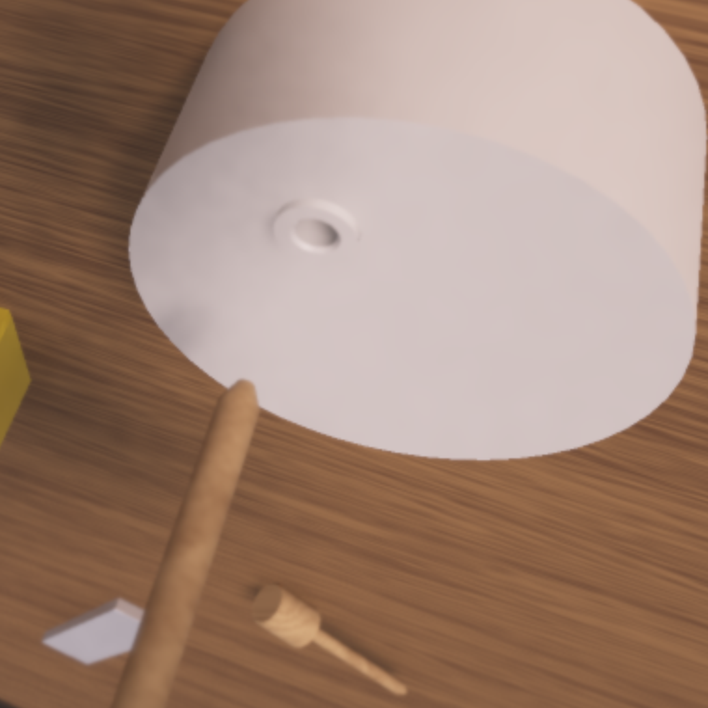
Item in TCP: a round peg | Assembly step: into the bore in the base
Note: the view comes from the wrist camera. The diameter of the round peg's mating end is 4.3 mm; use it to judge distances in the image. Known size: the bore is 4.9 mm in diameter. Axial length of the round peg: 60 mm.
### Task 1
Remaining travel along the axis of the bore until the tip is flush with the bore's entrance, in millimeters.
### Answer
21.6 mm
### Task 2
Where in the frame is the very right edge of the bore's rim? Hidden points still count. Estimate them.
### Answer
(335, 242)
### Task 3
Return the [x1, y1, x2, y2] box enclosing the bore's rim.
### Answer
[293, 221, 336, 250]
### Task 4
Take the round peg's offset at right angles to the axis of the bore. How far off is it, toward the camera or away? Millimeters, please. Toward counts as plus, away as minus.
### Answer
+0.9 mm
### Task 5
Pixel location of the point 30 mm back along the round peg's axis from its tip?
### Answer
(149, 672)
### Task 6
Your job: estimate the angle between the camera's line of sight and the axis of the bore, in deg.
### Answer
51 degrees
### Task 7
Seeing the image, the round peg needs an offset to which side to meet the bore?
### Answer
The right
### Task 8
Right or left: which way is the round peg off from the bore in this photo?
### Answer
It's off to the left.
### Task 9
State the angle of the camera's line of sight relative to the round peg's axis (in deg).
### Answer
60 degrees
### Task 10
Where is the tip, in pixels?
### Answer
(245, 384)
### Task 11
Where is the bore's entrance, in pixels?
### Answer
(314, 236)
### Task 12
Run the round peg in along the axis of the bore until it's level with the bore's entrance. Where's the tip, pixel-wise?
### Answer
(299, 225)
